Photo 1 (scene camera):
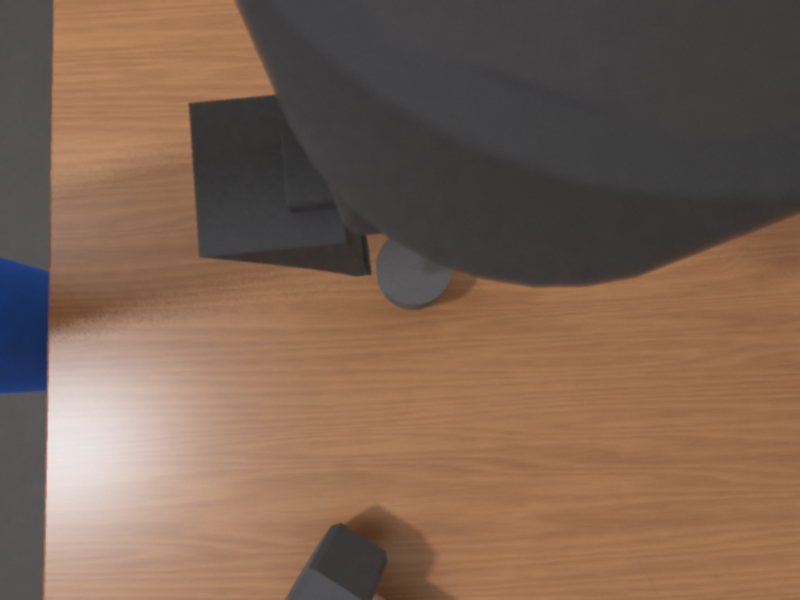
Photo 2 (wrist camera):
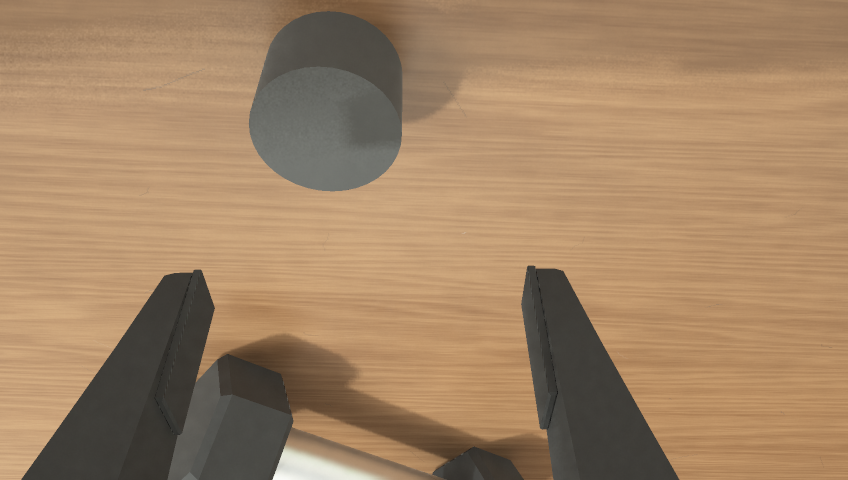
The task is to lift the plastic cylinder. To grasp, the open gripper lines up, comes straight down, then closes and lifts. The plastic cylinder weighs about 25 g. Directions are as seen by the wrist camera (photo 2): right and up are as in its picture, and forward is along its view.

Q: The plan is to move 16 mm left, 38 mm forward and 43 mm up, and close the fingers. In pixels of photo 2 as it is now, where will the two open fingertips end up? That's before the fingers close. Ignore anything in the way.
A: (194, 107) and (439, 105)

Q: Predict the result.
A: It's held firmly, and lifts cleanly.

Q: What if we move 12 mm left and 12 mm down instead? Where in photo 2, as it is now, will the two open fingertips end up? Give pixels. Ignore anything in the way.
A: (149, 349) and (464, 345)

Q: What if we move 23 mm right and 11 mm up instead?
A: (327, 234) and (641, 231)

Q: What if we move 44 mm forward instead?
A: (262, 276) and (499, 273)

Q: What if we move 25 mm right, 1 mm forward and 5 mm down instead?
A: (338, 310) and (650, 306)
